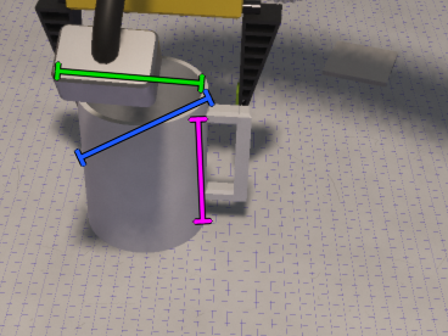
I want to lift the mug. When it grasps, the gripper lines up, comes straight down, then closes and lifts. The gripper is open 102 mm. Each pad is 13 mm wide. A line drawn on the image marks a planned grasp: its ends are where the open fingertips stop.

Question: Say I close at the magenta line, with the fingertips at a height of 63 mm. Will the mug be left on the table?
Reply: Yes.
